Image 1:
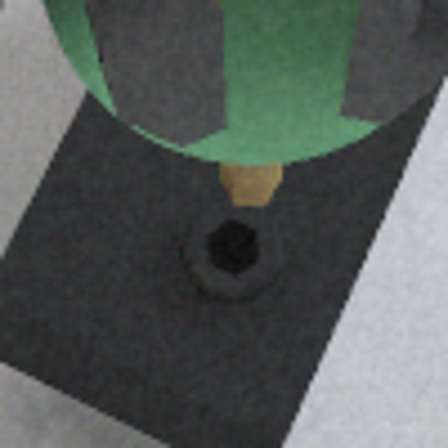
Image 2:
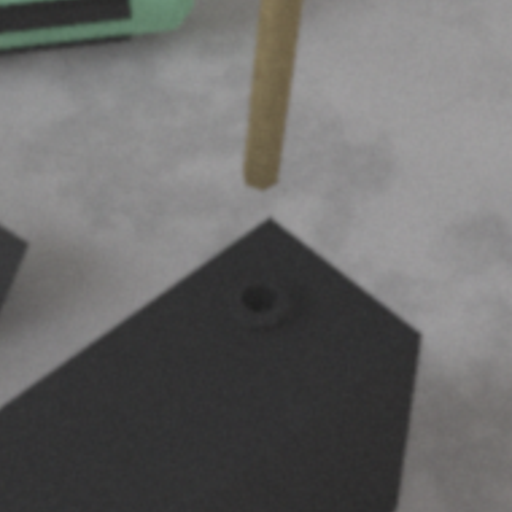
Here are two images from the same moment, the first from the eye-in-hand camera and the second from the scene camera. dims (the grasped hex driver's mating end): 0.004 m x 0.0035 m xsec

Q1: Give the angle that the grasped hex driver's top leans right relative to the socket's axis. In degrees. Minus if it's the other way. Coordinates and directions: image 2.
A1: 4
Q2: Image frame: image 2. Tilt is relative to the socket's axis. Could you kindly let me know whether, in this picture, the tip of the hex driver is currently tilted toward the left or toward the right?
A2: The tip is tilted toward the left.
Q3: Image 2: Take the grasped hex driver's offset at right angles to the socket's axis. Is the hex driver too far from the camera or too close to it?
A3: Too close to the camera, by 0.7 mm.
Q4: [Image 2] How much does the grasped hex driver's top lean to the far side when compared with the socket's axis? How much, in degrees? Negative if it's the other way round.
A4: 1
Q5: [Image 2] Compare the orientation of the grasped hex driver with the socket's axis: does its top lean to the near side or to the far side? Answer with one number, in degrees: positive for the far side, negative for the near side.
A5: 1
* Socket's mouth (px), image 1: (233, 247)
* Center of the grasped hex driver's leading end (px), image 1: (250, 179)
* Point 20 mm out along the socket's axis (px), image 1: (250, 190)
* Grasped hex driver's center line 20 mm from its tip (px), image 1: (252, 116)
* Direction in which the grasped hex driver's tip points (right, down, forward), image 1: [-0.01, 0.39, 0.92]
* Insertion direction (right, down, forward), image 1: [-0.07, 0.42, 0.90]
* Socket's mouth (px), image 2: (259, 298)
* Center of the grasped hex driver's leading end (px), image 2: (259, 179)
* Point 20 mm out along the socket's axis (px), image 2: (262, 173)
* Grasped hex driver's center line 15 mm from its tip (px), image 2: (273, 70)
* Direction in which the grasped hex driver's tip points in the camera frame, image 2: [-0.03, 0.59, 0.81]
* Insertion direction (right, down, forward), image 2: [0.03, 0.58, 0.82]
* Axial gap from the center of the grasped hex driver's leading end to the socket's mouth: 19.8 mm
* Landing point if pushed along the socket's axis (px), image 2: (256, 302)
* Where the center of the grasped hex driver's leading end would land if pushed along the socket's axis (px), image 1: (234, 237)
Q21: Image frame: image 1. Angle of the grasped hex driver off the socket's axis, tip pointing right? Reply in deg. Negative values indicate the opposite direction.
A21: 3
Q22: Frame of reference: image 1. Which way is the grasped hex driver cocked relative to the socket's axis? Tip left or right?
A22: Right
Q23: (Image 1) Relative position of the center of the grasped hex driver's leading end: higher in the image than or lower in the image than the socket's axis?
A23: Higher
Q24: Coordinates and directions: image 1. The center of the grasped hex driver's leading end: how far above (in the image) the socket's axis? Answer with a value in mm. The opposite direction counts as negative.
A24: 0.7
